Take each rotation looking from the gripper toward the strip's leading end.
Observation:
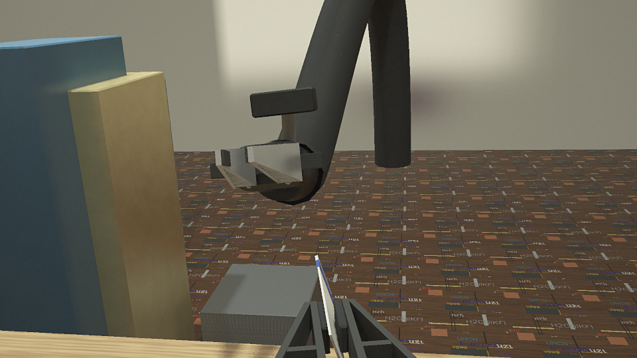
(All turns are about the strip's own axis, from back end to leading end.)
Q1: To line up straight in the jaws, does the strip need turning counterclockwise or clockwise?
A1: Clockwise
